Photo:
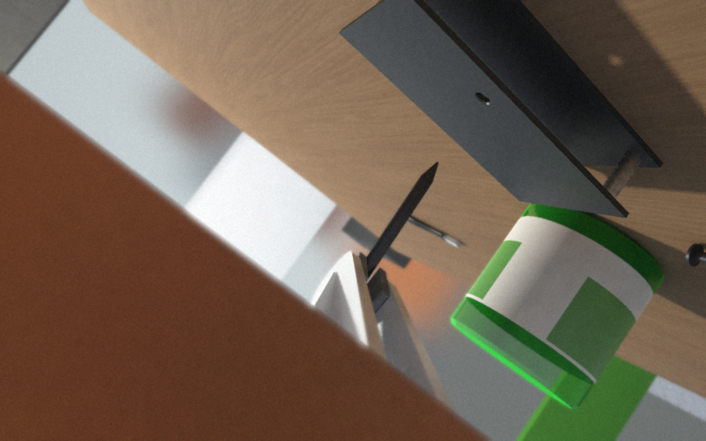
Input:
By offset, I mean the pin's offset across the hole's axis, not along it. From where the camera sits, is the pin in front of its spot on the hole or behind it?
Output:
in front
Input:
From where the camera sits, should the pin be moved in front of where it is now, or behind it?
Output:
behind
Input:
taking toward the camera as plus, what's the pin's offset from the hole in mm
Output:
+2 mm
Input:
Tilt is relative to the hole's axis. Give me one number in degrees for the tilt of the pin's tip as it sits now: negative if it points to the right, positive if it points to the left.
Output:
+2°
